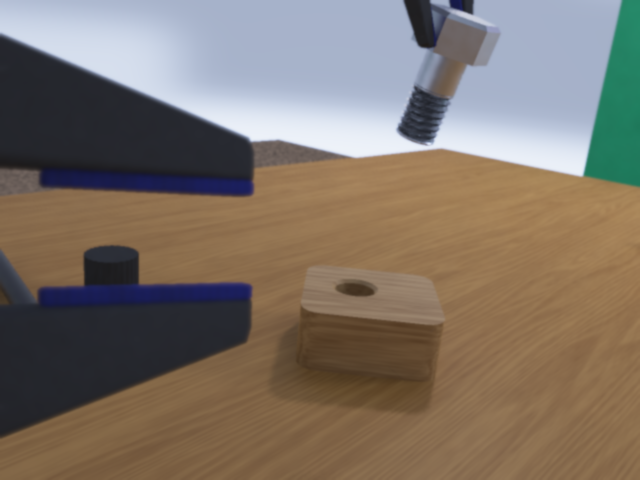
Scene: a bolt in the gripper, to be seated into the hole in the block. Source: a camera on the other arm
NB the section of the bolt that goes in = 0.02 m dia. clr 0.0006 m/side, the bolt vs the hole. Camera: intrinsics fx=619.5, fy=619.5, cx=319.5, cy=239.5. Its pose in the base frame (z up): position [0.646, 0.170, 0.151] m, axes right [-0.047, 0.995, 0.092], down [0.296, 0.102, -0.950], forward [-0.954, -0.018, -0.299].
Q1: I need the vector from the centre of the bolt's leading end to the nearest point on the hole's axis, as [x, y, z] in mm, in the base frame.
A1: [-10.2, -19.0, 0.0]
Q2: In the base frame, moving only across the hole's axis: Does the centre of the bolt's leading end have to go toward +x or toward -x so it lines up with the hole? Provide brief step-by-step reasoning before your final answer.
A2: Move to the right ≈ -19.8 mm, along [0.08, 1.00, 0.00]
Move further from the camera ≈ 8.6 mm, along [-1.00, 0.08, 0.00]
x: -19.8 × 0.08 + 8.6 × -1.0 = -10.2 mm
=> -x
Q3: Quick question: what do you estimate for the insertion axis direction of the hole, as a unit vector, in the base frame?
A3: [0.00, 0.00, -1.00]
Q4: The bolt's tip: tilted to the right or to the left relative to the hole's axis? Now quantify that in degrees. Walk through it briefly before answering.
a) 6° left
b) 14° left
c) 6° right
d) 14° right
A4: Tip at (414, 137)
50 mm back along its center line: (456, 33)
If it were straight, that would be at (429, 26)
The difference has a component of 27.0 px to the right
At about 2.28 px/mm, that's 27.0 / 2.28 = 11.8 mm
Its top leans asin(11.8 / 50) = 14° that way, so its tip points to the left
=> b
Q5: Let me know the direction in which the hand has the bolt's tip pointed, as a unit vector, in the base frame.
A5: [-0.17, -0.22, -0.96]
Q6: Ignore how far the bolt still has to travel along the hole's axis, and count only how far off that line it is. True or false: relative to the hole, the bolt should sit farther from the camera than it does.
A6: True
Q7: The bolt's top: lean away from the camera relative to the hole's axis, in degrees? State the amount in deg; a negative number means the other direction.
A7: -9
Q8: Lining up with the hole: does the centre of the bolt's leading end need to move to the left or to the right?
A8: Left
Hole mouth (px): (355, 287)
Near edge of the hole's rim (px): (353, 294)
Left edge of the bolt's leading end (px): (396, 130)
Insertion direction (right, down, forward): [-0.09, 0.95, 0.30]
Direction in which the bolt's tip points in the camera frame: [-0.30, 0.84, 0.45]
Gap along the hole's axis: 83.0 mm
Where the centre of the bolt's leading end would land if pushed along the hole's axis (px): (392, 298)
